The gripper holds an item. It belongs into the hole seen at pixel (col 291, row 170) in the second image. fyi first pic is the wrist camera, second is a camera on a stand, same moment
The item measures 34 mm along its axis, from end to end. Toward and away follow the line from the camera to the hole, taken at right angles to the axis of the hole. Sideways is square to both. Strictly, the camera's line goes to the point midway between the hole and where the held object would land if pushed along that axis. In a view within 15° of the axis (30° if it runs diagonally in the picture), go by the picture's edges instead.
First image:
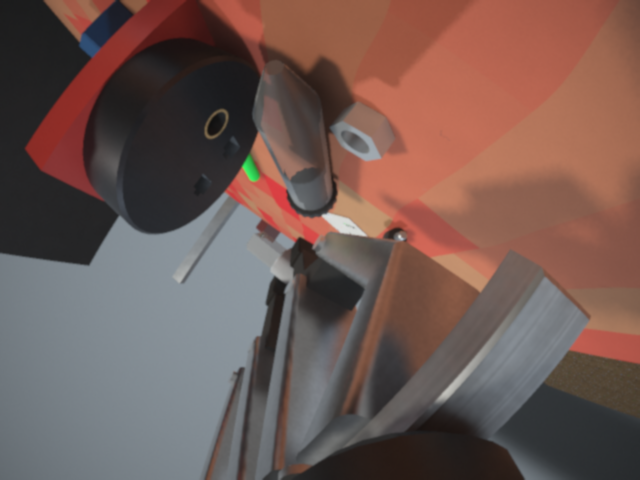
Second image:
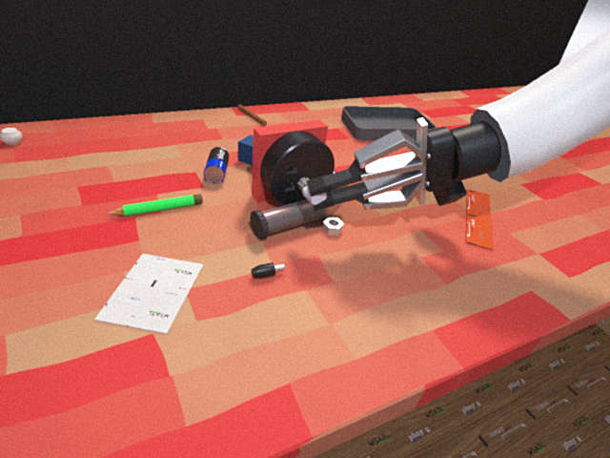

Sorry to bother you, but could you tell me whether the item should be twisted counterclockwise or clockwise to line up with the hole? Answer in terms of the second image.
Clockwise
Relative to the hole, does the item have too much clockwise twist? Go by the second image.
No.
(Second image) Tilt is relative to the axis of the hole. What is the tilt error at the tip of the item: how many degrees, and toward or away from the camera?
3.5° away from the camera
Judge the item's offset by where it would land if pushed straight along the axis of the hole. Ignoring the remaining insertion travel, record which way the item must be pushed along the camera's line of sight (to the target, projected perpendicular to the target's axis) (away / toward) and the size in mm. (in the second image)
Away, 8.0 mm
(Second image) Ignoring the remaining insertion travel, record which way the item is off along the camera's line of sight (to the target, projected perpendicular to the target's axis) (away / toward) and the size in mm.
Toward, 8.0 mm
